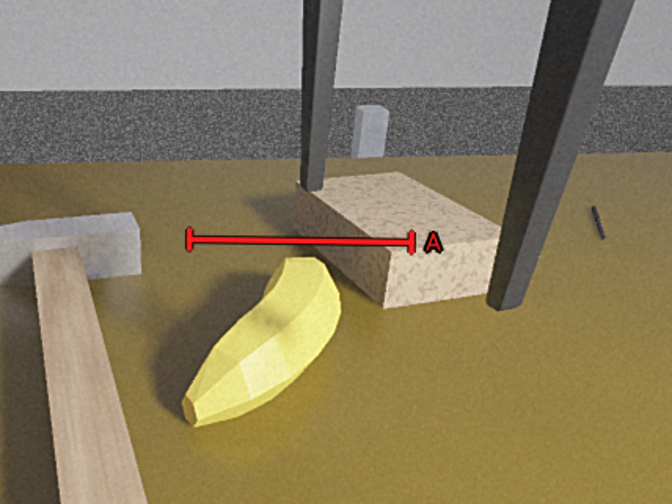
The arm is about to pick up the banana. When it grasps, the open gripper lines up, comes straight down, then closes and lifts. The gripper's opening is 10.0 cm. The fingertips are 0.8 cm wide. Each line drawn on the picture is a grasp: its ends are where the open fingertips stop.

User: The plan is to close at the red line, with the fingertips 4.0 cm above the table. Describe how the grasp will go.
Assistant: The fingers miss it, and close on air.
